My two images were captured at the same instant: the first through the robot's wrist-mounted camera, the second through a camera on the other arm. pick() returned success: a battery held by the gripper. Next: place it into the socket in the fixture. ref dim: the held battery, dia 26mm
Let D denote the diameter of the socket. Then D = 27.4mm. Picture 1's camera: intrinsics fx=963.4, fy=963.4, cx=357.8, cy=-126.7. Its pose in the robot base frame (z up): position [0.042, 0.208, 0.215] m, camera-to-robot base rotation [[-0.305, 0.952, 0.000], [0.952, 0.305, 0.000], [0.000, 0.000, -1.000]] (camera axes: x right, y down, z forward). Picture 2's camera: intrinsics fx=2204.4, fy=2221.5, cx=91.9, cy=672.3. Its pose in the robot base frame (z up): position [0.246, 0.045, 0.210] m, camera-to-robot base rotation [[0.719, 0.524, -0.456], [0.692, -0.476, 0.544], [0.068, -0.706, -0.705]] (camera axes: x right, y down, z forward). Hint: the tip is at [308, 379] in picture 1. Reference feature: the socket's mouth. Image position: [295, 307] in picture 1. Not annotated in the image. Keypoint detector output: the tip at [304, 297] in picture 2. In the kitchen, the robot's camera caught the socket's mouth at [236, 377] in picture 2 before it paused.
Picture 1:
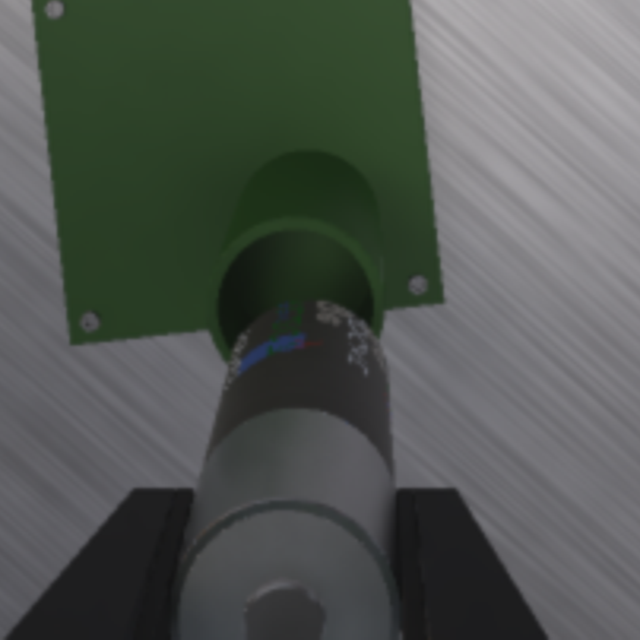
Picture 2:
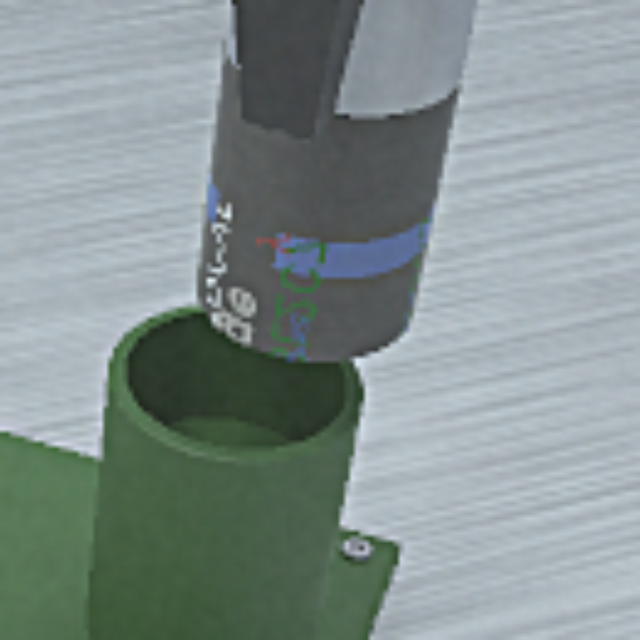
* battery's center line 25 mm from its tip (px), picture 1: [298, 475]
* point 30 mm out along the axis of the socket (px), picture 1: [281, 401]
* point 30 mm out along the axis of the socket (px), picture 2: [266, 163]
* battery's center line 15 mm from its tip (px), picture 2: [322, 187]
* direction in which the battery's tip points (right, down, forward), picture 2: [-0.07, 0.71, 0.70]
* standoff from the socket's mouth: 12.3 mm
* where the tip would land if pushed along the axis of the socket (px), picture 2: [290, 380]
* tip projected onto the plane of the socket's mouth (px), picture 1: [312, 342]
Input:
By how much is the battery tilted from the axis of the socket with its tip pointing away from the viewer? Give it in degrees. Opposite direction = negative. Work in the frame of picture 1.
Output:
0.0
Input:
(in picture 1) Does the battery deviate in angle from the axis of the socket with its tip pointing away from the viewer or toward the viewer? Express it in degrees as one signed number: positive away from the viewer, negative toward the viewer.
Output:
0.0
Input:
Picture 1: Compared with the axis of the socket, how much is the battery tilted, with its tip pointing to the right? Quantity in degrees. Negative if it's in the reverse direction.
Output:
0.0
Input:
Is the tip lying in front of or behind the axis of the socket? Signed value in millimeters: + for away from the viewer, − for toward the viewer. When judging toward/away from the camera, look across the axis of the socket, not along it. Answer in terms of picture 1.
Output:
5.7
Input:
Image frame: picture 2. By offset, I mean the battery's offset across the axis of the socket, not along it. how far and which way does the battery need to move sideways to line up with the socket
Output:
6.6 mm left
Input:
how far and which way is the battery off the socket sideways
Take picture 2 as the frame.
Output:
6.6 mm right
